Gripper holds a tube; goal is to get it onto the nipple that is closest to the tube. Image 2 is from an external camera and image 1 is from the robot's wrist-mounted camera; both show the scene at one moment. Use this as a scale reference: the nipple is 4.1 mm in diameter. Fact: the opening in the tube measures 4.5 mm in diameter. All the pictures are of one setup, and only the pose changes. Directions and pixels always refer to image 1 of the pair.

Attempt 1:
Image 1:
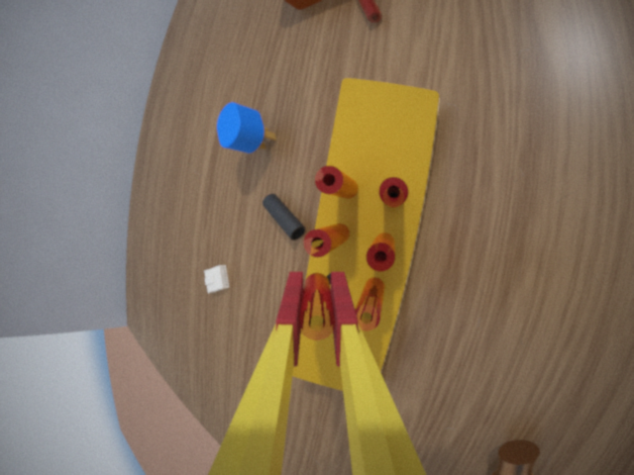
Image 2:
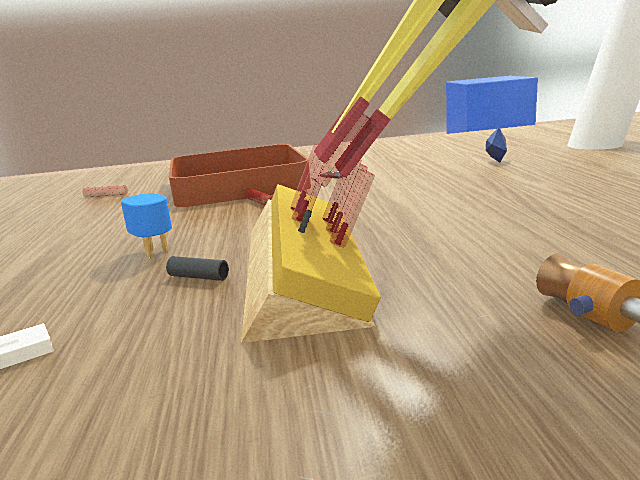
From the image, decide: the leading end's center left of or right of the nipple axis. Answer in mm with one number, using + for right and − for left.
0.1
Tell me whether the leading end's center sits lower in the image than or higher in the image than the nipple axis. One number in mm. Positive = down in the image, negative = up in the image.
-3.3
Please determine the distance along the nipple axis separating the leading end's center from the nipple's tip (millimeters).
16.3 mm

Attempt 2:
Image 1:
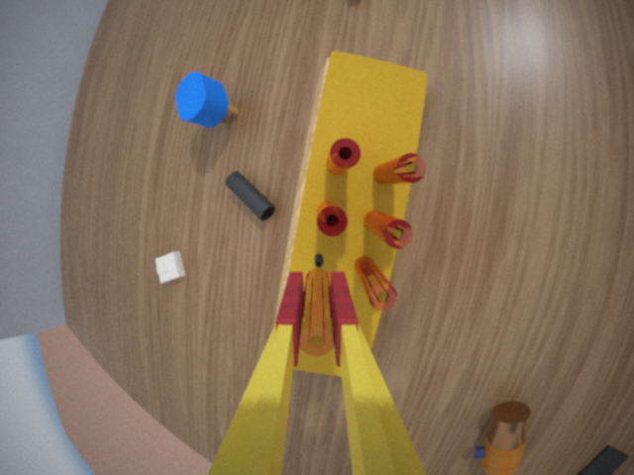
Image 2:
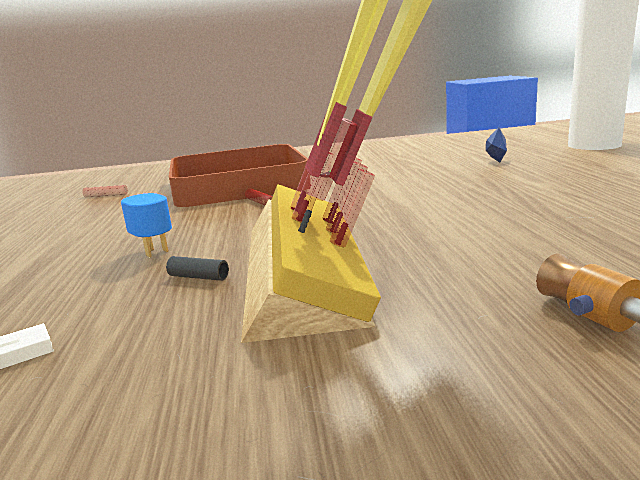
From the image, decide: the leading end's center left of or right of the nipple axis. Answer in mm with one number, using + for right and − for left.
-0.6
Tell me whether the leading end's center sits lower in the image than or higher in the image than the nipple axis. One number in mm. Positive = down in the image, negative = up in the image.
4.0
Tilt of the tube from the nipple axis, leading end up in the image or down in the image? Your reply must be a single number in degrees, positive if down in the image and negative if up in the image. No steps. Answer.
-6
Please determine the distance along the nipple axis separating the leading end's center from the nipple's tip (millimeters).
9.7 mm

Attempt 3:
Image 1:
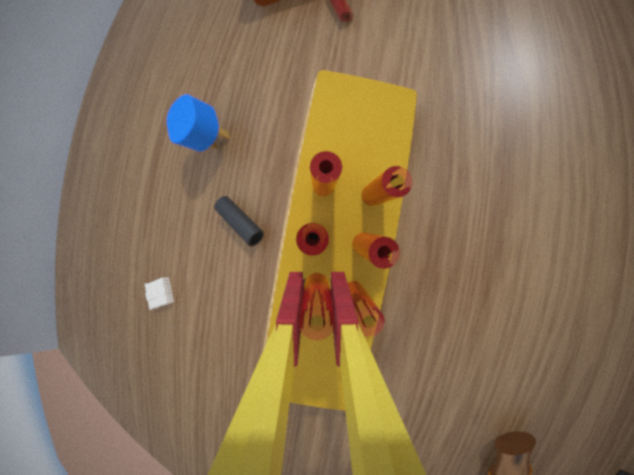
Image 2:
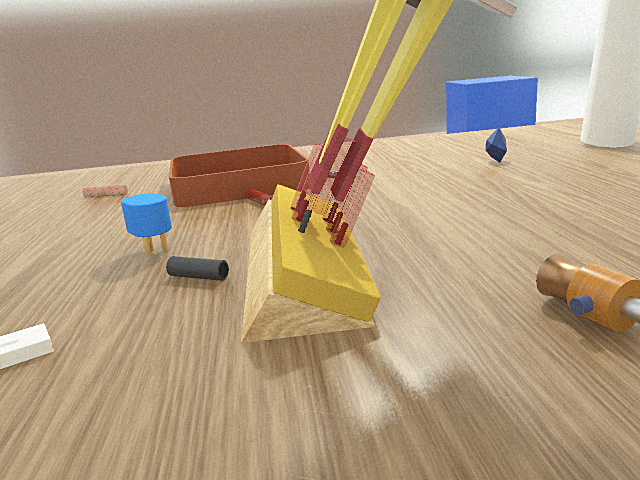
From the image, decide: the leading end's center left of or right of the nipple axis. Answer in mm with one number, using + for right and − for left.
5.4
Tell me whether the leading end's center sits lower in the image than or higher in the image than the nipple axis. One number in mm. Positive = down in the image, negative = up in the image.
-2.0
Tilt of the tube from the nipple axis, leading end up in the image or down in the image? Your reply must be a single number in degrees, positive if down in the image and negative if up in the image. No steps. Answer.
-2
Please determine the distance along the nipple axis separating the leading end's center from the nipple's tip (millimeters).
0.3 mm

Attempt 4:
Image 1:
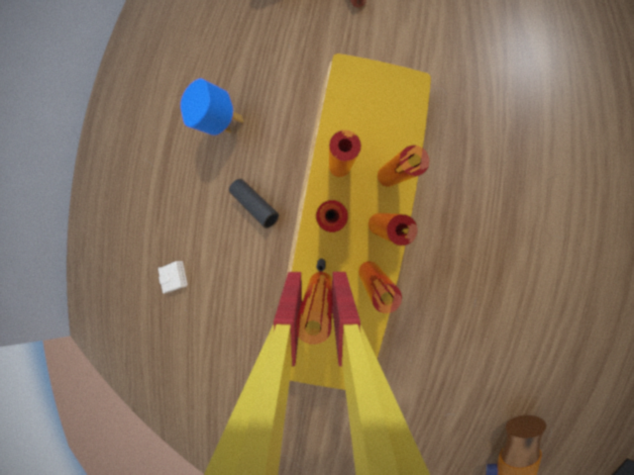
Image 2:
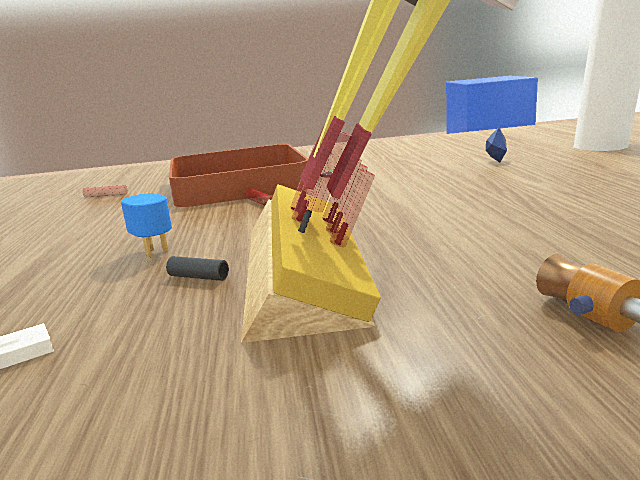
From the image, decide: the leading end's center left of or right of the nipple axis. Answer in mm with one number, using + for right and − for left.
0.2
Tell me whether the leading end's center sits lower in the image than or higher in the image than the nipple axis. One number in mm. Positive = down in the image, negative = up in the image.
5.8
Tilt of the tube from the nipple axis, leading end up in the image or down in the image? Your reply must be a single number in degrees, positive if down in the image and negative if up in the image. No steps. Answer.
-2
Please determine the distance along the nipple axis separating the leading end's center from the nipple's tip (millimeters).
3.1 mm

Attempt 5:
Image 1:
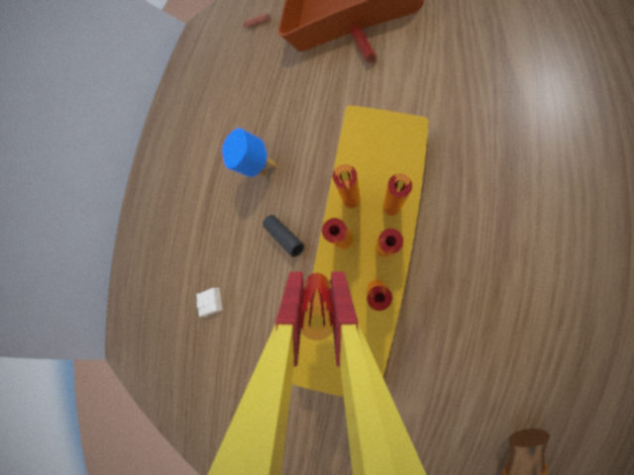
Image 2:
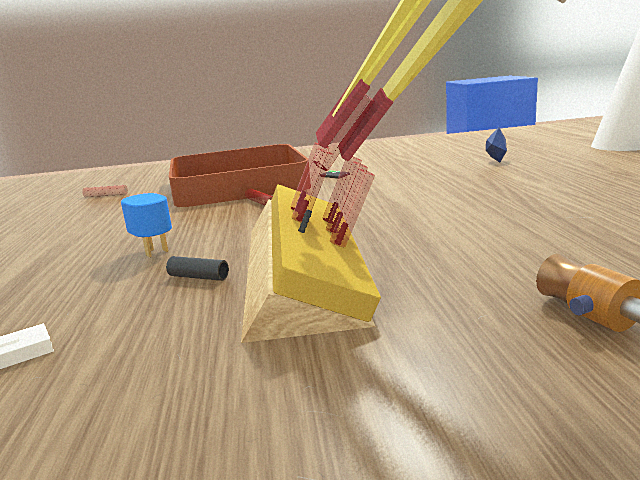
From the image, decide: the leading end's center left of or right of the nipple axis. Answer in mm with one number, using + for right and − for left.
-3.3
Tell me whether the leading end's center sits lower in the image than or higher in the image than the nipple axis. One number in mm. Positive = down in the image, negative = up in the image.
-0.5
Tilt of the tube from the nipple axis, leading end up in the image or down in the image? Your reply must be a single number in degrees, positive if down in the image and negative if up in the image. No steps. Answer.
-10
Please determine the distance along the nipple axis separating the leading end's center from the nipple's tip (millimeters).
26.0 mm
